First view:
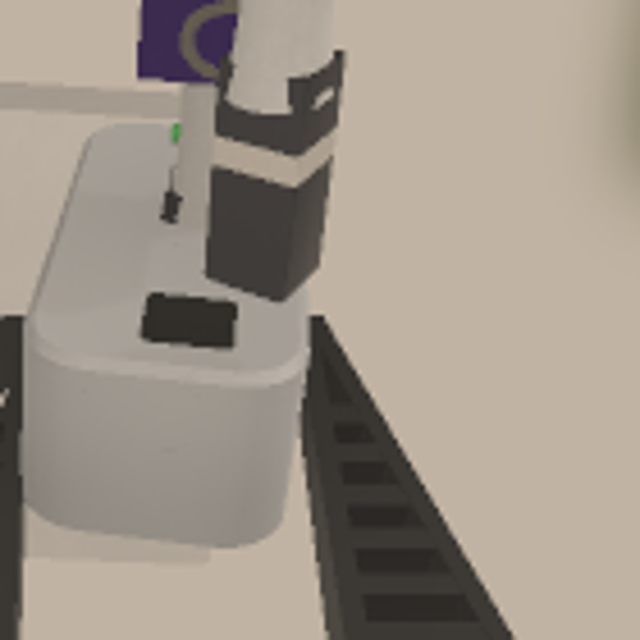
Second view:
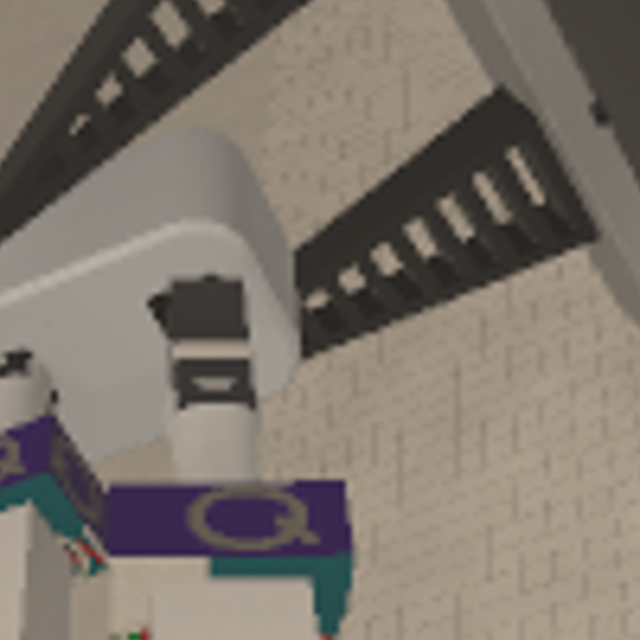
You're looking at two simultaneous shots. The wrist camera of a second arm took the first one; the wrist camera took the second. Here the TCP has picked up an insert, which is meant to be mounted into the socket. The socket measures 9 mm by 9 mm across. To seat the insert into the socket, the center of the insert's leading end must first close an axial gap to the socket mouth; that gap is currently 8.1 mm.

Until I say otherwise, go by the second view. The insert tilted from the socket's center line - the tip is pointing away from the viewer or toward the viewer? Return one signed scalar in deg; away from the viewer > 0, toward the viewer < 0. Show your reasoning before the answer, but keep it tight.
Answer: Tip at (205, 305)
30 mm back along its center line: (219, 496)
If it were straight, that would be at (210, 492)
The difference has a component of 4.2 px away from the viewer
At about 7.71 px/mm, that's 4.2 / 7.71 = 0.5 mm
Its back end leans asin(0.5 / 30) = 1° that way, so its tip points toward the viewer
Final answer: -1
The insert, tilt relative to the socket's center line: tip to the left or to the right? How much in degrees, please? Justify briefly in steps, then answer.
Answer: Tip at (205, 305)
30 mm back along its center line: (219, 496)
If it were straight, that would be at (210, 492)
The difference has a component of 9.6 px to the right
At about 10.4 px/mm, that's 9.6 / 10.4 = 0.9 mm
Its back end leans asin(0.9 / 30) = 2° that way, so its tip points to the left
Final answer: left, 2°
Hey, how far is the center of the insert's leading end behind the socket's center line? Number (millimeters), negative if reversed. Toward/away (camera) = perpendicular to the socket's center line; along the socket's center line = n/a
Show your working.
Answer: The second view: tip at (205, 305), socket at (196, 314)
The first view: tip at (261, 273), socket at (189, 320)
Let g be the gap along the axis, d the offset away from the second view's camera, and s the offset to the right in the second view
s ≈ 1.0 mm
In the second view it looks -0.9 mm out along the axis: 0.59 g + 0.81 d = -0.9
In the first view it looks 4.9 mm out along the axis: 0.85 g + 0.22 d - 0.48 s = 4.9
Solving: g = 8.2 mm, d = -7.1 mm
Final answer: -7.1
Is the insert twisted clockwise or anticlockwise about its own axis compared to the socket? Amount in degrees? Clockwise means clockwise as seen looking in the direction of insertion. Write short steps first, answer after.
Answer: Across its tip, its midline runs from (168, 306) to (241, 305)
Matched to the socket, that would run from (172, 319) to (238, 292)
So it's rolled about 26° clockwise
Final answer: clockwise, 26°
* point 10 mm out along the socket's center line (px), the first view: (198, 228)
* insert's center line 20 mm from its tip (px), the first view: (282, 62)
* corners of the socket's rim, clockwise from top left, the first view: (147, 291), (237, 301), (234, 351), (138, 340)
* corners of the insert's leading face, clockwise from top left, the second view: (169, 276), (243, 275), (240, 334), (168, 335)
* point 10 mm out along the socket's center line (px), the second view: (197, 369)
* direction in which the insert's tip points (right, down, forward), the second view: [-0.02, -0.74, 0.67]
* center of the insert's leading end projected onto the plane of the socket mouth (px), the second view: (204, 262)
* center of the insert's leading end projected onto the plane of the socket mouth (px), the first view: (252, 348)
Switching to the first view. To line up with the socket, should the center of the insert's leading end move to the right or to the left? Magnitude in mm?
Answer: left, 6.2 mm
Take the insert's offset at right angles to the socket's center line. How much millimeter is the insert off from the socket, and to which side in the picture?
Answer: 6.2 mm to the right
